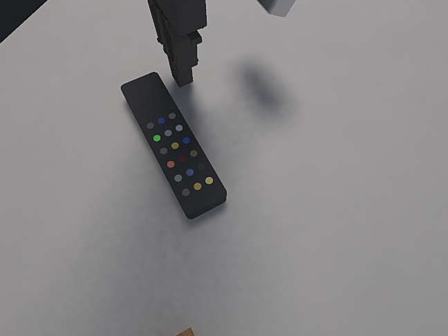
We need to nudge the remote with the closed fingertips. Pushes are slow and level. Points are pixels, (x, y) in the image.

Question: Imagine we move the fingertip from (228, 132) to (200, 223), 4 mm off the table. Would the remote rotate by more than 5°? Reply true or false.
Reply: true
